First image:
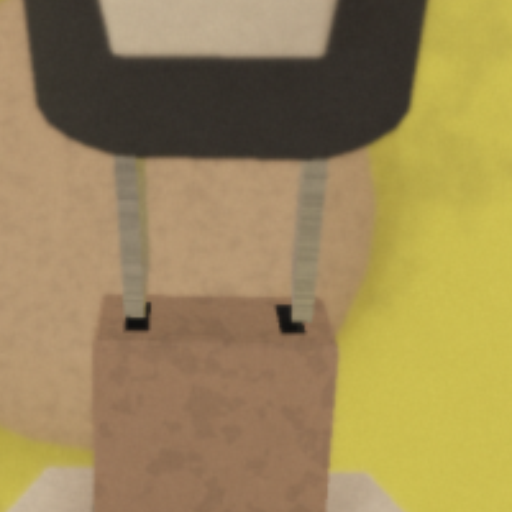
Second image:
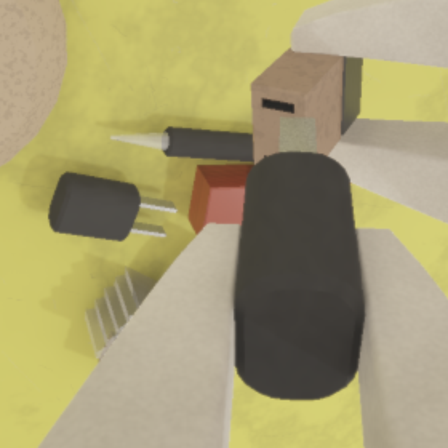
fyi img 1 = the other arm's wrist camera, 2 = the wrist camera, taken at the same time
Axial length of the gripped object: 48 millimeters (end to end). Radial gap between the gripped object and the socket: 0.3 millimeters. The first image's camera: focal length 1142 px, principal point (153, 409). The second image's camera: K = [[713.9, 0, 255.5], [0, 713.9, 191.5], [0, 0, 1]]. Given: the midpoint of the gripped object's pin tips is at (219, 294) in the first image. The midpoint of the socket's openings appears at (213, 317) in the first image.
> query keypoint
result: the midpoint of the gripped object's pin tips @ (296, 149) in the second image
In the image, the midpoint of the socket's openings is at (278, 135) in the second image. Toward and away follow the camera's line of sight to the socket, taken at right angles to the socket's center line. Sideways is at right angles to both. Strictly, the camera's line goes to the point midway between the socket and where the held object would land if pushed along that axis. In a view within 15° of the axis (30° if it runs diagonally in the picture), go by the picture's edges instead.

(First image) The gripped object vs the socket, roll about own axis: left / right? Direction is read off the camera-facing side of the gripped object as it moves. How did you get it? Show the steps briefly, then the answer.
Across its tip, its midline runs from (128, 291) to (311, 296)
Matched to the socket, that would run from (127, 294) to (310, 293)
So it's rolled about 3° left
Answer: Left
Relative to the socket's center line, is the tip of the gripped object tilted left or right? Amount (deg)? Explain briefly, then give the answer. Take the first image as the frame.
Tip at (219, 294)
20 mm back along its center line: (222, 67)
If it were straight, that would be at (228, 24)
The difference has a component of 4.1 px left
At about 14.87 px/mm, that's 4.1 / 14.87 = 0.3 mm
Its rear end leans asin(0.3 / 20) = 1° that way, so its tip points right
Answer: Right, 1 degree
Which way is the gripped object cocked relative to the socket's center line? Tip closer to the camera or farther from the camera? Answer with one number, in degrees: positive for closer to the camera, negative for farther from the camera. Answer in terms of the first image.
-24
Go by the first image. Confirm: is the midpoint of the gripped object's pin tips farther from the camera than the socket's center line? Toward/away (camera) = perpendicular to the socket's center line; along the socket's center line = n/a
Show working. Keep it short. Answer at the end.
The first image: tip at (219, 294), socket at (213, 317)
The second image: tip at (296, 149), socket at (278, 135)
Let g be the gap along the axis, d the offset away from the first image's camera, and s the offset to the right in the first image
s ≈ 0.4 mm
In the first image it looks 1.8 mm out along the axis: 0.94 g + 0.35 d = 1.8
In the second image it looks 4.2 mm across the axis (right is positive): -0.82 d - 0.57 s = 4.2
Solving: g = 3.9 mm, d = -5.4 mm
Answer: No
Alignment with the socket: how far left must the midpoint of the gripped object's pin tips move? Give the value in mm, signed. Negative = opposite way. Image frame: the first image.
0.4
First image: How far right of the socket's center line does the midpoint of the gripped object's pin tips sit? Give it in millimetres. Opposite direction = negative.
0.4
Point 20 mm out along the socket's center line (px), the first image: (221, 71)
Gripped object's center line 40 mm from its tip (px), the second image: (297, 302)
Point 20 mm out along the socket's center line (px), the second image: (230, 188)
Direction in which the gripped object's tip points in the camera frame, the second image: [0.04, -0.59, 0.81]
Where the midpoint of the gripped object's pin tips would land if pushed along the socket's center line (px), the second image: (304, 139)
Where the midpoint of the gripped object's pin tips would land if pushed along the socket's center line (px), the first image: (217, 342)
